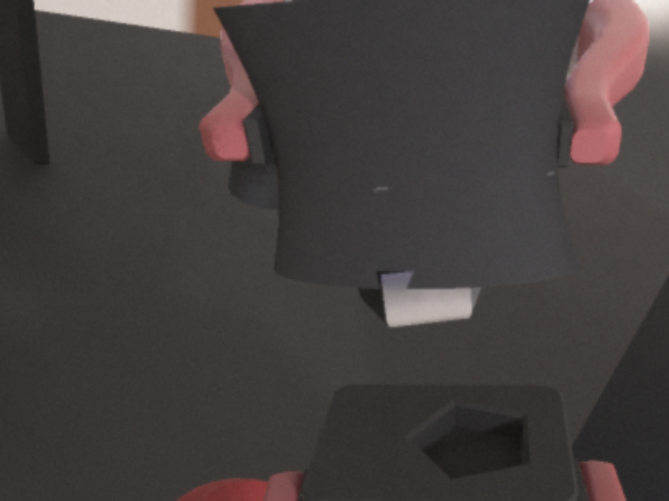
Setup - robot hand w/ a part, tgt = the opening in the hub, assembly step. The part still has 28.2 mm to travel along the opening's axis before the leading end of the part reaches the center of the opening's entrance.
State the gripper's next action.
Tilt the part's rear end 2 degrees right and 4 degrees towards the camera, pivoting on its tip. Roll it 8 degrees counterclockwise, as seen from its rear end. Move the part 0.0091 m right and 0.0061 m towards the camera. Then slide it straight in.
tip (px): [424, 301]
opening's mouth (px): [472, 436]
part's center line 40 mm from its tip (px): [401, 51]
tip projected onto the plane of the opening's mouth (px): [430, 420]
